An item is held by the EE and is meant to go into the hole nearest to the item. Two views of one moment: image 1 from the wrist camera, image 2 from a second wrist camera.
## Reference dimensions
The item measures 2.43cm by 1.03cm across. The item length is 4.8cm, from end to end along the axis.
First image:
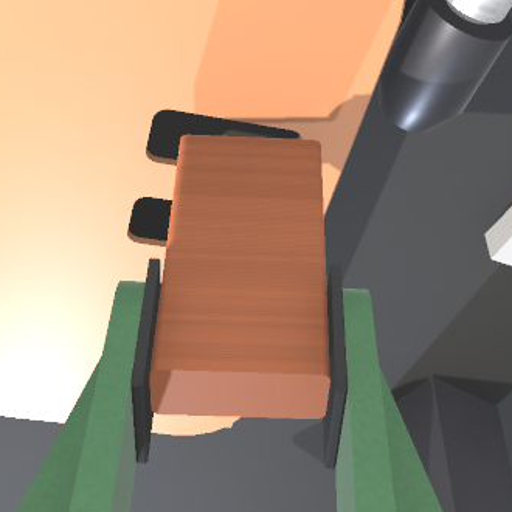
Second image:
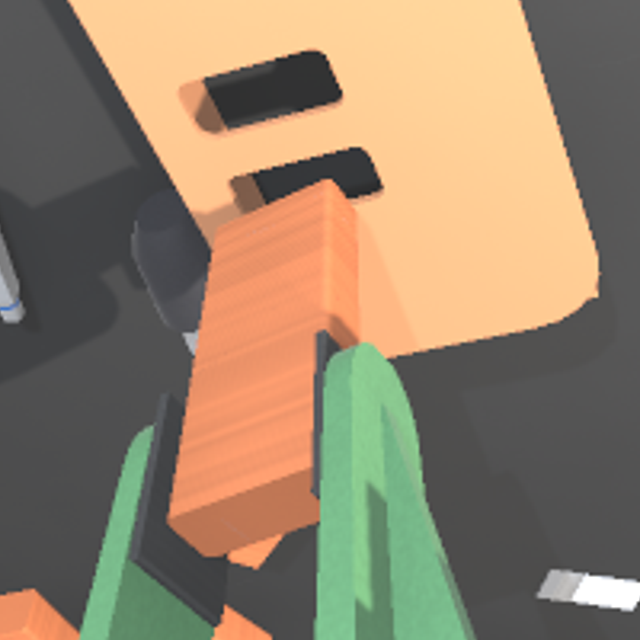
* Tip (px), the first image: (250, 159)
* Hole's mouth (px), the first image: (224, 146)
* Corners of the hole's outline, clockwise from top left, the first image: (155, 106), (306, 132), (288, 183), (143, 160)
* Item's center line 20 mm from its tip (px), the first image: (246, 244)
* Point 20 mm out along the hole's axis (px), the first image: (221, 229)
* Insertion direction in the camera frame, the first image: [-0.04, -0.62, 0.79]
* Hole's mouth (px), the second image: (305, 188)
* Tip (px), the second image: (285, 222)
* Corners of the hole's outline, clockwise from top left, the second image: (222, 179), (365, 143), (388, 196), (249, 229)
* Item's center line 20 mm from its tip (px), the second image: (278, 321)
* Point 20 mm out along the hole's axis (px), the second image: (297, 281)
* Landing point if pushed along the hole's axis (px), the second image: (288, 202)
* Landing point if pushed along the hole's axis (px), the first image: (250, 141)
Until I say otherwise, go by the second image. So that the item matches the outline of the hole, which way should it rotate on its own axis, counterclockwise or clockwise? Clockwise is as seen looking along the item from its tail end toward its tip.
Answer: Clockwise
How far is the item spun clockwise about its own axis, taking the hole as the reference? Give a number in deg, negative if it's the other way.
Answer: -11
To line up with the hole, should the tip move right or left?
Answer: Right
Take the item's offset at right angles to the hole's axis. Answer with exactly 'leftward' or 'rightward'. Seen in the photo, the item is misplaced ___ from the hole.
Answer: leftward
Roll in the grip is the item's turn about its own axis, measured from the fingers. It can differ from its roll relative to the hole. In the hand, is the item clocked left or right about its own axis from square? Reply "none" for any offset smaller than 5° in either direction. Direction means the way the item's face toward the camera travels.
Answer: none
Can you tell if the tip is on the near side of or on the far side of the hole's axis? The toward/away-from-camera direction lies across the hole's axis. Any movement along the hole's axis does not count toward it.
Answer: Far side
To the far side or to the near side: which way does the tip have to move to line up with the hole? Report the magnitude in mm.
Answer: 4 mm to the near side
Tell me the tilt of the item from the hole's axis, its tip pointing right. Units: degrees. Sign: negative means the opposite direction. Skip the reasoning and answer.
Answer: -2
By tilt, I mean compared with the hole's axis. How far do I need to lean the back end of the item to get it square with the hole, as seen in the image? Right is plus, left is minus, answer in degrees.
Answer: -2°
